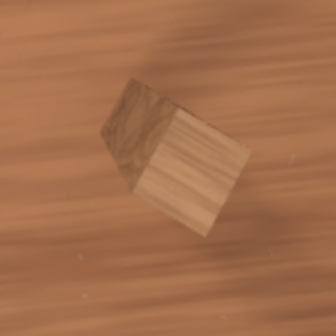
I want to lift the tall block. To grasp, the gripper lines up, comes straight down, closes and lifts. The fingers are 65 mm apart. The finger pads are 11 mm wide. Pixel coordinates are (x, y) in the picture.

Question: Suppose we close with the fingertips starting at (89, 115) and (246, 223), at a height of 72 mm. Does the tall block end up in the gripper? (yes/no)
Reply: yes
